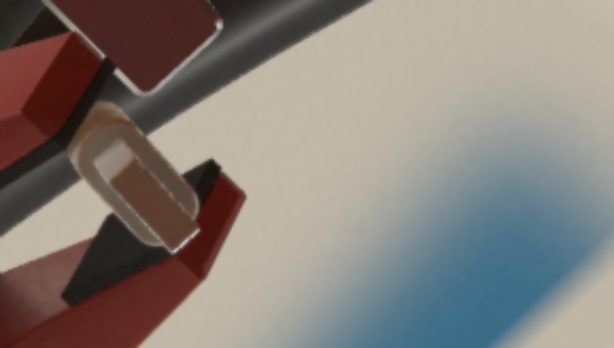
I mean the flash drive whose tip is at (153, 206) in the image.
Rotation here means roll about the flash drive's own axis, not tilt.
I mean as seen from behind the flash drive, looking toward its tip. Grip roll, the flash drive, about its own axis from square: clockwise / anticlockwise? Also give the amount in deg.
4° anticlockwise
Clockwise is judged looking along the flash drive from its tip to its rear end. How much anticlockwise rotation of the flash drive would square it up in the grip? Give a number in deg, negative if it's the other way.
4
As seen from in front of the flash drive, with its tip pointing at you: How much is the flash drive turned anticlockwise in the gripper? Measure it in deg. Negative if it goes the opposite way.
-4
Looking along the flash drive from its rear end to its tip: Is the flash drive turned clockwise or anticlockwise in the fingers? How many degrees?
4° anticlockwise
